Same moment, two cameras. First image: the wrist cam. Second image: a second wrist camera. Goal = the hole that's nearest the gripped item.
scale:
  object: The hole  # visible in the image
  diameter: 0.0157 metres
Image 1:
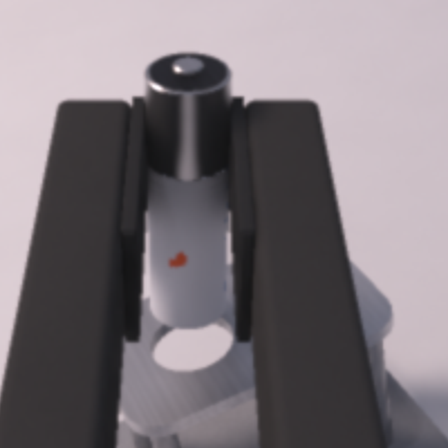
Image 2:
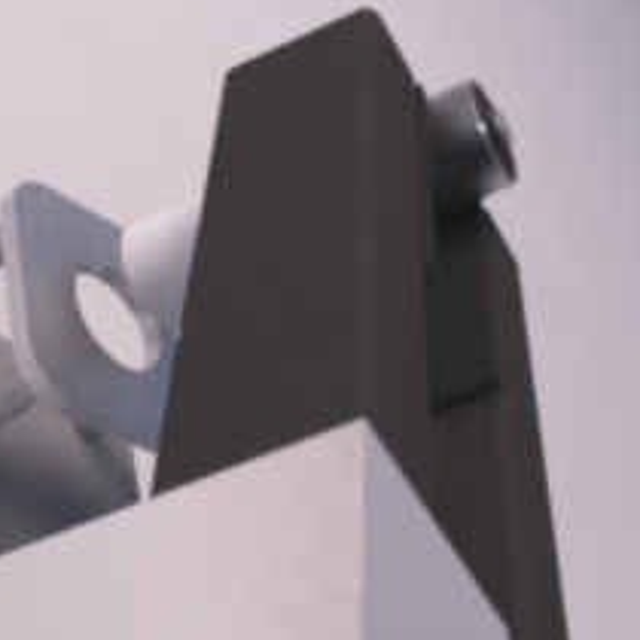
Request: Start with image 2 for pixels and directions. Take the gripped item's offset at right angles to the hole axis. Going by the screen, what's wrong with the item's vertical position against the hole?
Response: It's high
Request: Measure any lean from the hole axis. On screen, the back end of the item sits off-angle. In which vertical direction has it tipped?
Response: Down
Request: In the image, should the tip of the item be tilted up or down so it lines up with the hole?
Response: down
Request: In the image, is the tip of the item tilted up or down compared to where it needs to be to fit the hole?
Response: up
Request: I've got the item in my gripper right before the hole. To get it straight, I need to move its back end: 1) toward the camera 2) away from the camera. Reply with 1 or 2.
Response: 1
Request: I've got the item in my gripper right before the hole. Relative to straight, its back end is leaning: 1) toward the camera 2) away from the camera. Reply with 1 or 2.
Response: 2
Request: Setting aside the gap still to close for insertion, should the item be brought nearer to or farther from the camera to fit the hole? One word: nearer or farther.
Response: nearer
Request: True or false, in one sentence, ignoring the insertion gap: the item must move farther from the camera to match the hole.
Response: False, it must not move farther from the camera.
